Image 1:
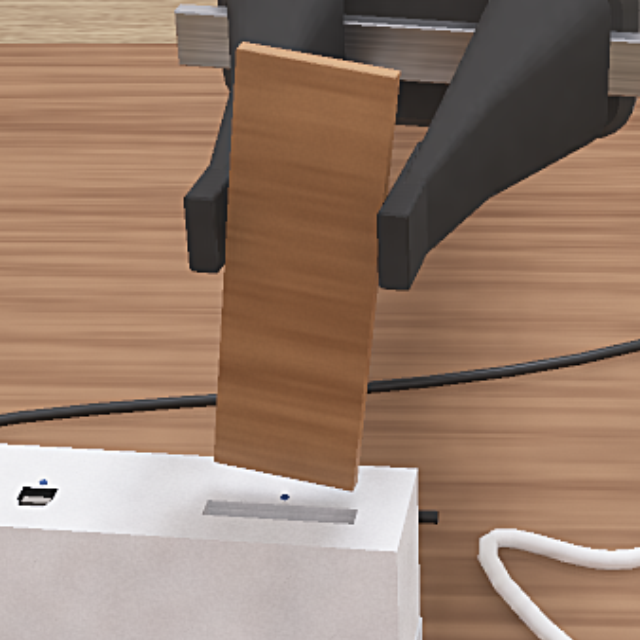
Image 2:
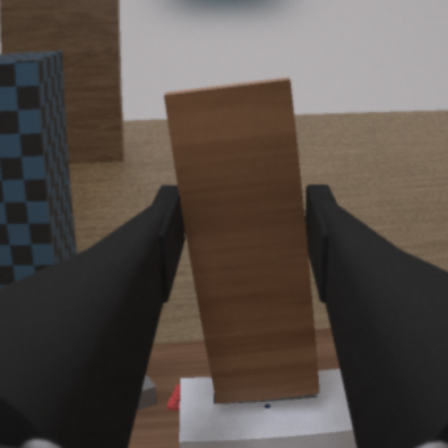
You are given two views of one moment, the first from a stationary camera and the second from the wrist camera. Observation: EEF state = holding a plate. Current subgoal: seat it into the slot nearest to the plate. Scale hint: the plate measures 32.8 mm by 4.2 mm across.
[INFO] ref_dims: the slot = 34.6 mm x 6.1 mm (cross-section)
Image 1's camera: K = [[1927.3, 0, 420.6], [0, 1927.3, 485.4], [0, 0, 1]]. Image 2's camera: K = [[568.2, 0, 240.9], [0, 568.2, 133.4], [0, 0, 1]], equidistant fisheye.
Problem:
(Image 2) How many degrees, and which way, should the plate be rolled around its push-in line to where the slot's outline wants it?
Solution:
5.1° counterclockwise.
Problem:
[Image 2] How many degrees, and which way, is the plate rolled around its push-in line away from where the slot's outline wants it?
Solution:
5.1° clockwise.
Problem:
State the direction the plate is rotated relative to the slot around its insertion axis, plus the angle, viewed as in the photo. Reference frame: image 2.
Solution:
clockwise, 5.1°
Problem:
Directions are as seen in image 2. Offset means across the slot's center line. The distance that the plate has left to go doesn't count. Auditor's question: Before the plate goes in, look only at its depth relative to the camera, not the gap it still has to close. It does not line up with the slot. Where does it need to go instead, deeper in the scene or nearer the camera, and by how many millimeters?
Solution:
Deeper in the scene, 7.3 mm
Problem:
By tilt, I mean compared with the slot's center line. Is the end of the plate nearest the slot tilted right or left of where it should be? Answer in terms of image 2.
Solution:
right
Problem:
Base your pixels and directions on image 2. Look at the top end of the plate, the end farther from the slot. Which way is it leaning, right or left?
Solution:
Left
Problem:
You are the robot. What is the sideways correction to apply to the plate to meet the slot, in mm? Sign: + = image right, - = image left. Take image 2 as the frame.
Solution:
-0.8 mm
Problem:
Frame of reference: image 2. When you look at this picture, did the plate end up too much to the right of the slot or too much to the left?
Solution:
right
